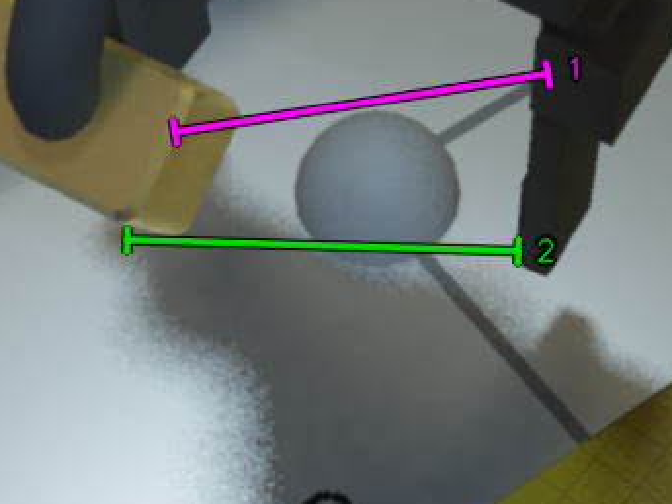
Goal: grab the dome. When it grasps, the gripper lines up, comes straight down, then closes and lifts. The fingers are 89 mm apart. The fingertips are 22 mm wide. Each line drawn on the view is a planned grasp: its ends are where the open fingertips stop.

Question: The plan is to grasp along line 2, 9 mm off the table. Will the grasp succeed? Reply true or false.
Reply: false
